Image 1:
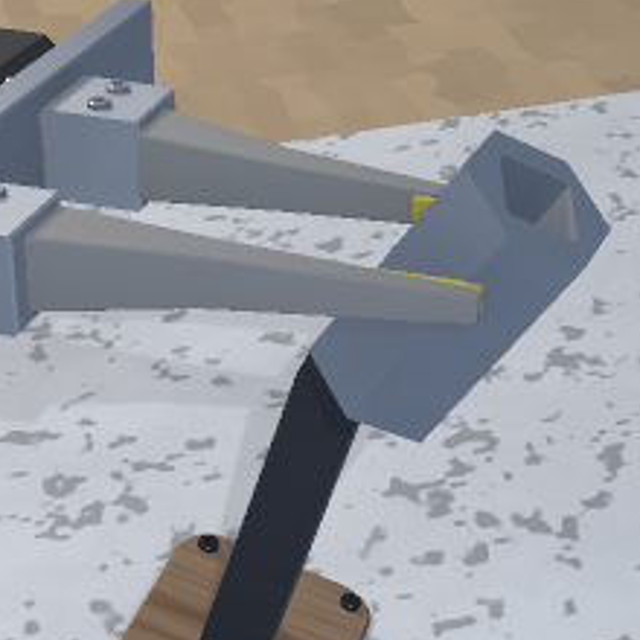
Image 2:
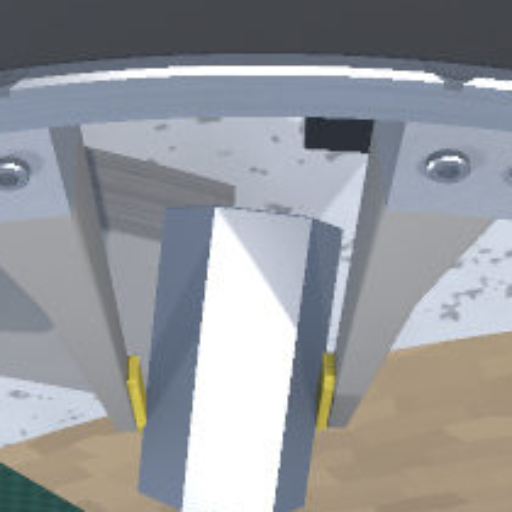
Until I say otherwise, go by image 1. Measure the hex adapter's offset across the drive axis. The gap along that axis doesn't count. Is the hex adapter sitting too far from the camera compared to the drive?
No
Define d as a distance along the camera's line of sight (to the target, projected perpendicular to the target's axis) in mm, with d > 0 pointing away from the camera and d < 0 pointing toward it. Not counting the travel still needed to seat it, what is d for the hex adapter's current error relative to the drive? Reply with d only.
-14
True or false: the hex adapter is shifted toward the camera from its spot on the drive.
True
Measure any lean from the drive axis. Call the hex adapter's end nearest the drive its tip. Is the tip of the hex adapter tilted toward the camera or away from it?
away
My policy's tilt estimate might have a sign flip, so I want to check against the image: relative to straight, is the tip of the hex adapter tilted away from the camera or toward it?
The tip is tilted away from the camera.
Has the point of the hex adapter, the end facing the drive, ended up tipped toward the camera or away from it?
Away from it
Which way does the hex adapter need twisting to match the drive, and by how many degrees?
Clockwise, 23°
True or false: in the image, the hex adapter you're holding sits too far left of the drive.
False
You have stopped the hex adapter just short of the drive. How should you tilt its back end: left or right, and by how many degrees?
Left, 15°
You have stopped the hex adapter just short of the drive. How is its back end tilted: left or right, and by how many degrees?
Right, 15°
